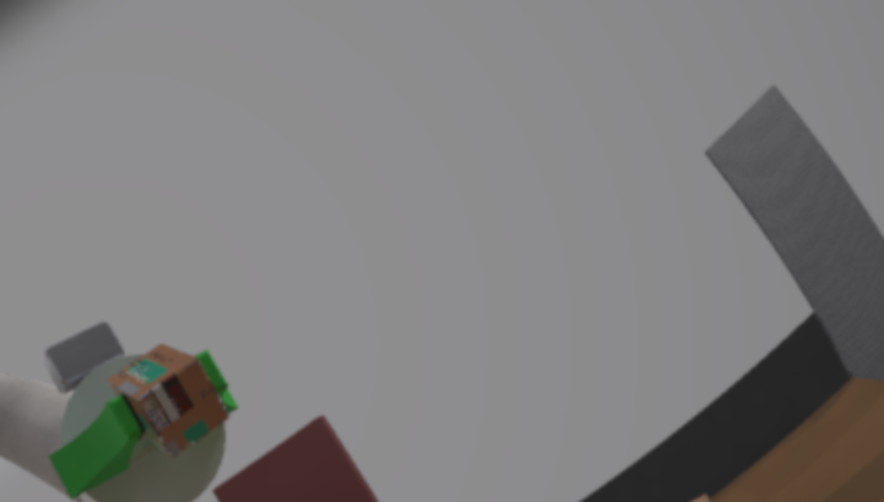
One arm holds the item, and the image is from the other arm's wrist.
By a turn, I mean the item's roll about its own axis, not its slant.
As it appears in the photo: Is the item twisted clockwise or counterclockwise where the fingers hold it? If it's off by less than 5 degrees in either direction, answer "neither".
counterclockwise
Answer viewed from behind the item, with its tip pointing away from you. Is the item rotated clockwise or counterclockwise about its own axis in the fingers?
clockwise
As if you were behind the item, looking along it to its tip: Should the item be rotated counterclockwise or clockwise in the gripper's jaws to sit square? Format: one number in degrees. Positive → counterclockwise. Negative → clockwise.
7
